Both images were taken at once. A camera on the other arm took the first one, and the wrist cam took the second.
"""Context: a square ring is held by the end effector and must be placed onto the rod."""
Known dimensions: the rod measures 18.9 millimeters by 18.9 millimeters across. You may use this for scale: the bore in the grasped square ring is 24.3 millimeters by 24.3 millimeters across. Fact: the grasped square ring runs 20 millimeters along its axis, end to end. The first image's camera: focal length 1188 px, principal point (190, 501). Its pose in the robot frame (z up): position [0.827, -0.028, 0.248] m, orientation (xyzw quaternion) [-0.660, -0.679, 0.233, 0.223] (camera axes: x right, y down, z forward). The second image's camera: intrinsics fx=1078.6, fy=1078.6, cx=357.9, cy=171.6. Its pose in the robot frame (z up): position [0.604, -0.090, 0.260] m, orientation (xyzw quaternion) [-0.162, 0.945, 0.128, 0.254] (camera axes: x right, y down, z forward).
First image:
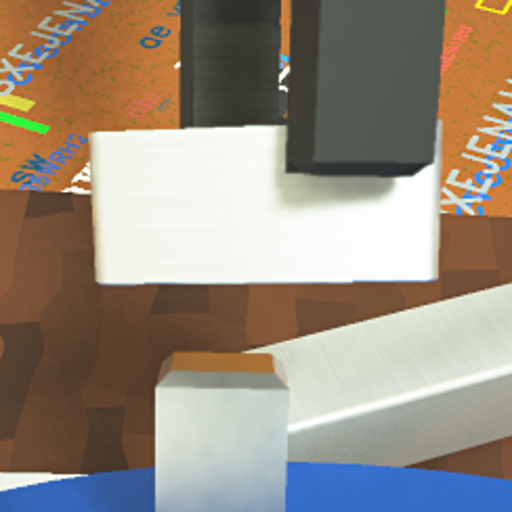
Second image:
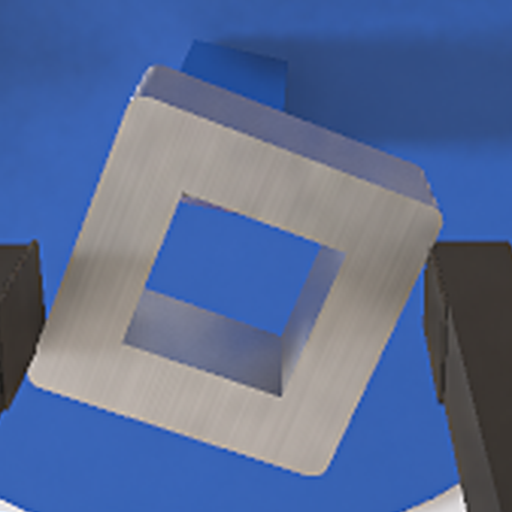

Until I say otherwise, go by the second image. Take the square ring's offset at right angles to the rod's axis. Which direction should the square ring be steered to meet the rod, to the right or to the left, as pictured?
It should be steered to the left.

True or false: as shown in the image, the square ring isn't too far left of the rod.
True

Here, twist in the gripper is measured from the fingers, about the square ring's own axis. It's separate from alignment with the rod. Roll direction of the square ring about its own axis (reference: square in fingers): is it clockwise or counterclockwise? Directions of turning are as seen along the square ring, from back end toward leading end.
clockwise

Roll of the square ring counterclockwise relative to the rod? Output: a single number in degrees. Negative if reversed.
-9.4

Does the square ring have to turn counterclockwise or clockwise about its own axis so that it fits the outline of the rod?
counterclockwise

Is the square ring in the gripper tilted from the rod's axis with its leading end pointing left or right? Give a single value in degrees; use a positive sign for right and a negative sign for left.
-1.4

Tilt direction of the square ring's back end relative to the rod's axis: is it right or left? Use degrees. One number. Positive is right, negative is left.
+1.4

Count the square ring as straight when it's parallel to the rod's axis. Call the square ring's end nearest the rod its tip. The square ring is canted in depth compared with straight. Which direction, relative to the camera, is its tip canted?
Away from the camera

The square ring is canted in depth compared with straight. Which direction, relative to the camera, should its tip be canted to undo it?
Toward the camera

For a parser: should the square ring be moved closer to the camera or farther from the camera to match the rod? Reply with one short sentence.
It should be moved closer to the camera.
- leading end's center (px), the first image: (281, 267)
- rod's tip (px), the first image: (222, 362)
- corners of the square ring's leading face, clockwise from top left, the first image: (91, 285), (163, 256), (436, 253), (438, 282)
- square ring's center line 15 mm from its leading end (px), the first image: (280, 163)
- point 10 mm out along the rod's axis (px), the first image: (224, 294)
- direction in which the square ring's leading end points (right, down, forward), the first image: [0.03, 0.96, 0.28]
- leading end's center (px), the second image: (238, 246)
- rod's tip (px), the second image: (214, 160)
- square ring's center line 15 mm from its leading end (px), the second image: (234, 284)
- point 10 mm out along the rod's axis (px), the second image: (208, 181)
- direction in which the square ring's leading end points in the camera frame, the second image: [-0.07, -0.31, 0.95]
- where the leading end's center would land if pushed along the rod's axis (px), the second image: (243, 214)
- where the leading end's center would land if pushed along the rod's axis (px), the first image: (277, 354)

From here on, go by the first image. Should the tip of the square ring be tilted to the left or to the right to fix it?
The tip should be tilted to the left.

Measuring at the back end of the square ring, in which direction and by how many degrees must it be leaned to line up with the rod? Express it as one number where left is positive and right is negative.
-2.5°
